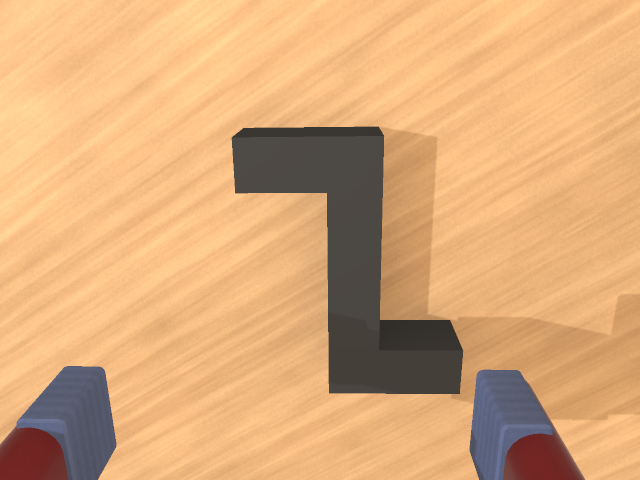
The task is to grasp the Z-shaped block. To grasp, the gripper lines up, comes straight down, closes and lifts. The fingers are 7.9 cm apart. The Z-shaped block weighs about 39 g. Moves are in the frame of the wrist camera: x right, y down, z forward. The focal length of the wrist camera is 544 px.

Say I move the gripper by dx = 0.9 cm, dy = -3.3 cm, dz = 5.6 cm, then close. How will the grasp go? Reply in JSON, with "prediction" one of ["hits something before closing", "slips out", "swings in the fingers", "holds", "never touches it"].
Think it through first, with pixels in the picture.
Open fingertips: (205, 254) and (451, 254)
Their height above the table: 0.6 cm
Way in: clear.
The fingers overlap it by 1.5 cm from their tips.
Width at the pads: 1.5 cm
Once gripped, the pads press on it head-on.
Weight: about 39 g
Center of mass: (353, 262), 0.1 cm horizontally from the middle of where it's gripped
The pads can hold that.
Answer: {"prediction": "holds"}

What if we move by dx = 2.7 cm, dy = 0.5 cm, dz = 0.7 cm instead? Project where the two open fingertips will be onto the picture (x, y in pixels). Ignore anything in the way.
(240, 421) and (582, 425)

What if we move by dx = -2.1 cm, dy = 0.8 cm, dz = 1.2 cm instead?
(47, 423) and (372, 427)

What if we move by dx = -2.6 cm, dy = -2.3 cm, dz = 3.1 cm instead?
(63, 291) and (346, 293)

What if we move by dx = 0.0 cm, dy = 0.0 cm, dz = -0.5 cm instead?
(102, 415) and (479, 419)

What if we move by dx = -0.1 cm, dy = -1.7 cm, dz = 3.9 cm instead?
(159, 308) and (430, 309)

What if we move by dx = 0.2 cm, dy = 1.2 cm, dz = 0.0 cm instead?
(121, 461) and (481, 466)

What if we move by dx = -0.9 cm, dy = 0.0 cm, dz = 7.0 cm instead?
(163, 346) and (391, 348)

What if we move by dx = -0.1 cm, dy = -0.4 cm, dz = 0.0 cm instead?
(109, 391) and (469, 394)
